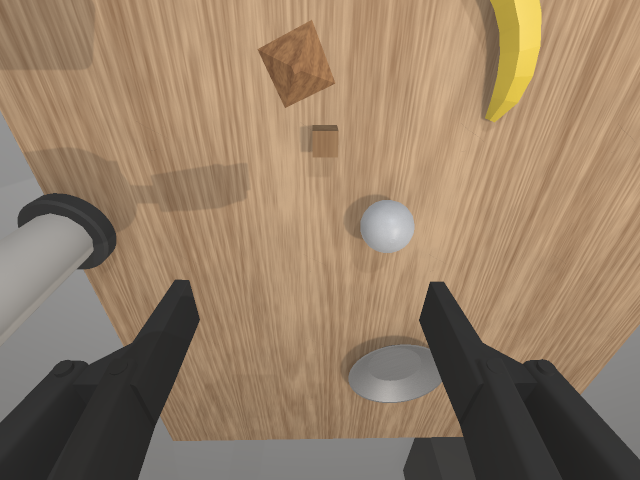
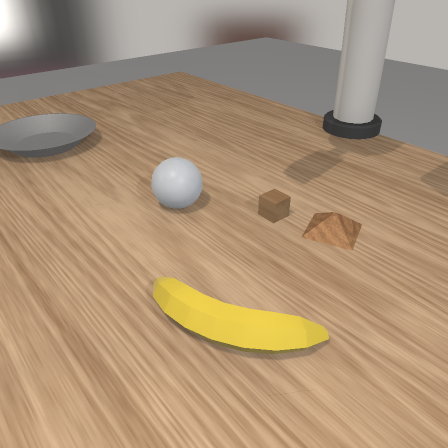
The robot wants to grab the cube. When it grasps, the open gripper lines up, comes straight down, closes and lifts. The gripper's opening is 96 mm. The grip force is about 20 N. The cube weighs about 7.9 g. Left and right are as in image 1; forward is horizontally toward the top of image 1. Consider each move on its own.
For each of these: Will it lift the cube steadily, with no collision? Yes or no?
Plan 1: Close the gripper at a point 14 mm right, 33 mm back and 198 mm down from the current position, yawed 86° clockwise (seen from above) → No
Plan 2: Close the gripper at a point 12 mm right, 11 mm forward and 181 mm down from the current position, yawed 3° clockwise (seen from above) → No
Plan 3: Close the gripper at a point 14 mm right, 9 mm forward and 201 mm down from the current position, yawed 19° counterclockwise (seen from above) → Yes
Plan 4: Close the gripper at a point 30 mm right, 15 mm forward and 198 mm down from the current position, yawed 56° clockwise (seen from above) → No
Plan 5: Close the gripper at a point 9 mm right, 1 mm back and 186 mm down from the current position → No
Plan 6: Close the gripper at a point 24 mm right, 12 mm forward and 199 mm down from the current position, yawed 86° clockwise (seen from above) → Yes
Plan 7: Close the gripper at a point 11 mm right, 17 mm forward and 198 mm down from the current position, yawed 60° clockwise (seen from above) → No
